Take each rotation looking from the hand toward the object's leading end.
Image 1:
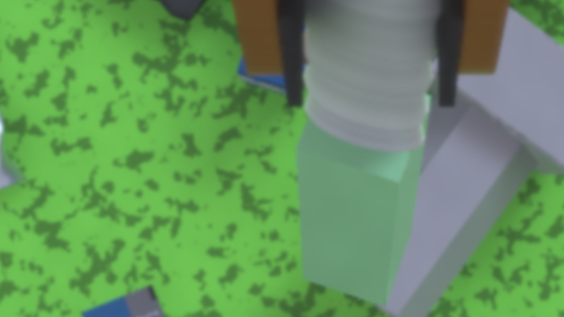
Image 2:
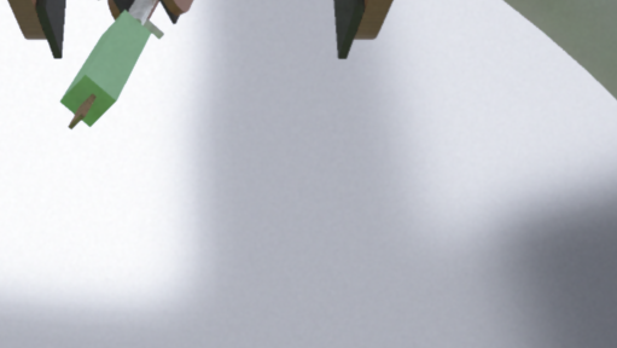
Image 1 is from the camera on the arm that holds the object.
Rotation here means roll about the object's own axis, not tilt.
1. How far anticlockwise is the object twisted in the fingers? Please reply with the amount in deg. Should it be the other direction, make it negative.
-19.1

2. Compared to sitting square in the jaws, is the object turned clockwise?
Yes

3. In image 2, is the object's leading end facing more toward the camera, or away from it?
Toward
